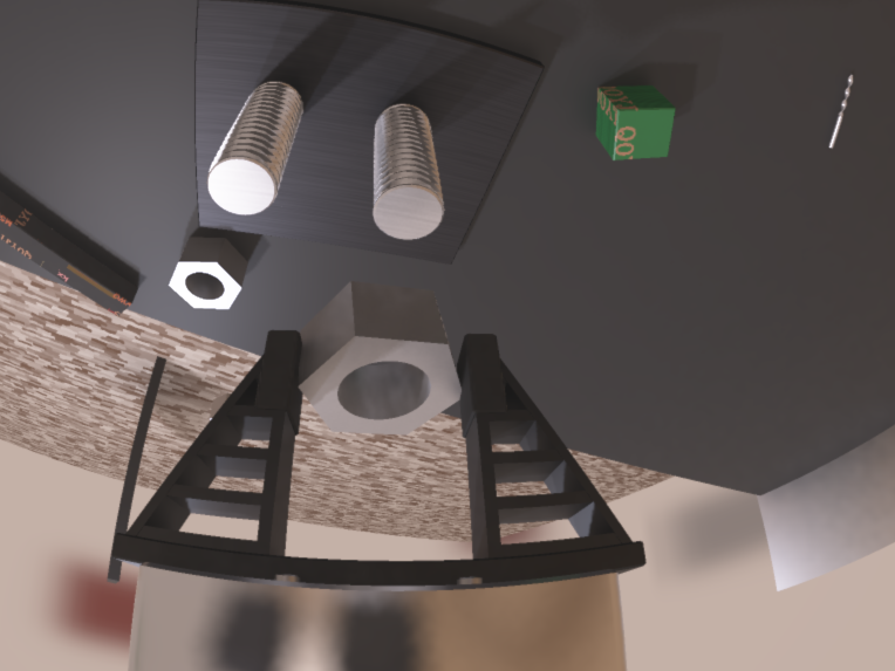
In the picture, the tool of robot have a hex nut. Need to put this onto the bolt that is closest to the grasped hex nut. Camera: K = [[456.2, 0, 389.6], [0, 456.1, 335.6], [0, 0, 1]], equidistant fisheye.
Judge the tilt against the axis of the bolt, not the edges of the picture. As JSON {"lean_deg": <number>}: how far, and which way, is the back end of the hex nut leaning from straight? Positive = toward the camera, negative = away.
{"lean_deg": 9}
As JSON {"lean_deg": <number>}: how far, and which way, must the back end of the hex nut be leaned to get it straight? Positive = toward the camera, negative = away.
{"lean_deg": -9}
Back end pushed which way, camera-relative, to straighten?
Away from the camera.
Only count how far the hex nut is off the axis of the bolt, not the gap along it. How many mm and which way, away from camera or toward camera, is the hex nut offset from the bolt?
12.9 mm away from the camera.
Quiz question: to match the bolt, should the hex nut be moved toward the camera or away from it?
Toward it
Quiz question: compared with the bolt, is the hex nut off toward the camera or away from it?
Away from it
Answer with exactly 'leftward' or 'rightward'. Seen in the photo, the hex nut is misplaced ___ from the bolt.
leftward
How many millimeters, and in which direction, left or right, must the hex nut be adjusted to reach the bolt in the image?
10.4 mm, right
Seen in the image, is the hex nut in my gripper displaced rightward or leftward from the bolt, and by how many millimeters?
Leftward, 10.4 mm
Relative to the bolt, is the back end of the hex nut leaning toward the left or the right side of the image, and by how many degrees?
Toward the right side, 6 degrees
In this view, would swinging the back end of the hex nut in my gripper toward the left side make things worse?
No
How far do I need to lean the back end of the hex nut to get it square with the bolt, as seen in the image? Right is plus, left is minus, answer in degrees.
-6°
